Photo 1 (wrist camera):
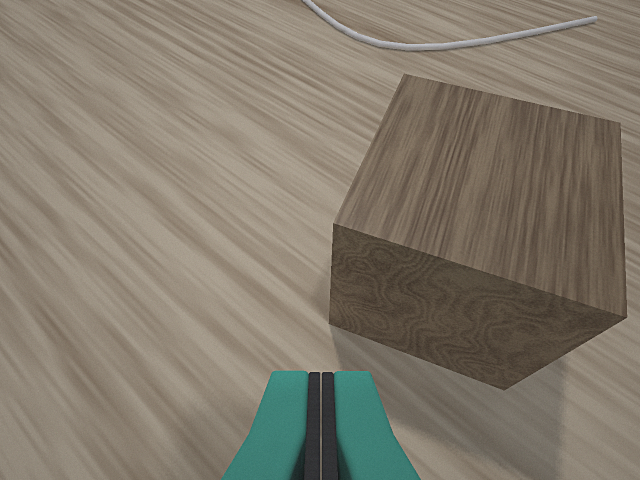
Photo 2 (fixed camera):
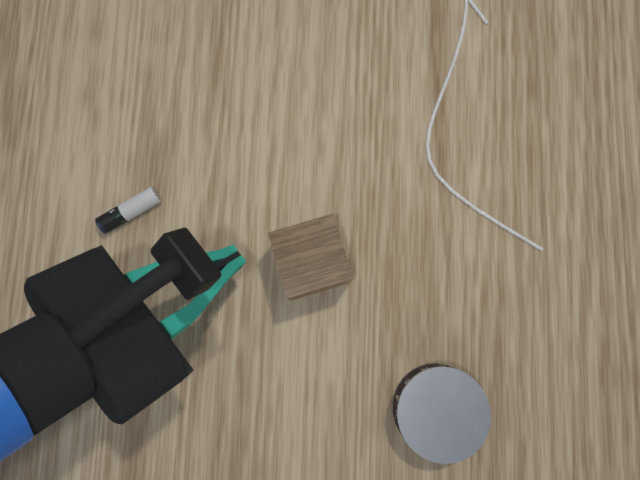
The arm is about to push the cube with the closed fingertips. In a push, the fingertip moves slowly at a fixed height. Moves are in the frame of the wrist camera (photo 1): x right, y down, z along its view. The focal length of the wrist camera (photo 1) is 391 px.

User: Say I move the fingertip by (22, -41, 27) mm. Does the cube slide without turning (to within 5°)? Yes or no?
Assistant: No
